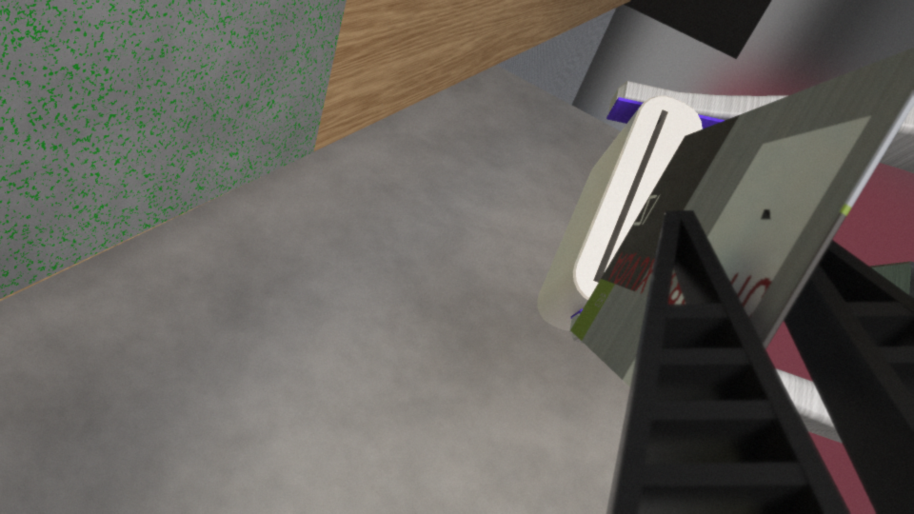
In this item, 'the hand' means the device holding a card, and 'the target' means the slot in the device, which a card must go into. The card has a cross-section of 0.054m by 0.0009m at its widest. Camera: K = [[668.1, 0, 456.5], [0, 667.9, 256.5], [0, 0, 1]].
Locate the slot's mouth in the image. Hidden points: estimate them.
[632, 193]
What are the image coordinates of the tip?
[628, 234]
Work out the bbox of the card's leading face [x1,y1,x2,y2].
[572, 141, 684, 327]
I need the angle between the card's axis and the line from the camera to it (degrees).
14°
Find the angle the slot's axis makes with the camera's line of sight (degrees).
26°
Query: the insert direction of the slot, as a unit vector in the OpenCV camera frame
[-0.07, 0.22, 0.97]
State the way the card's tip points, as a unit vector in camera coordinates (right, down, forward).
[0.00, -0.05, 1.00]
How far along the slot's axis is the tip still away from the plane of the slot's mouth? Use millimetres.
21 mm
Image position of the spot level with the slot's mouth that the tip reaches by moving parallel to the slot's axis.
[604, 253]
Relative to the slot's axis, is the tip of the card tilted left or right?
right
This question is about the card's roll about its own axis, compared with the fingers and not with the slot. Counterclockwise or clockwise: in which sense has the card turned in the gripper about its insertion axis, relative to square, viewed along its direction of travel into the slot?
Clockwise
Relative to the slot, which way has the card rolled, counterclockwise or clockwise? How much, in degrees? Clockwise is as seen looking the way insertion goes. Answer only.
clockwise, 5°
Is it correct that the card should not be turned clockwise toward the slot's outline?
Yes
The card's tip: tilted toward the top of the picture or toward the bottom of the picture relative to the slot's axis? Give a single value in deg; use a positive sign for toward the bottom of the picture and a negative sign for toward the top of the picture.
-15
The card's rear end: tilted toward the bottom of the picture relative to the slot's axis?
yes
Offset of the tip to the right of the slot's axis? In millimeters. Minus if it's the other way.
-9
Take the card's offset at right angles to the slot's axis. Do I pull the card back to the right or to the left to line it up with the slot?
right
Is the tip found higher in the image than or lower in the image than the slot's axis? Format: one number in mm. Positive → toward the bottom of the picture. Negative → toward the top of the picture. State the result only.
17
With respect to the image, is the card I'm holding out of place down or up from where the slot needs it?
down
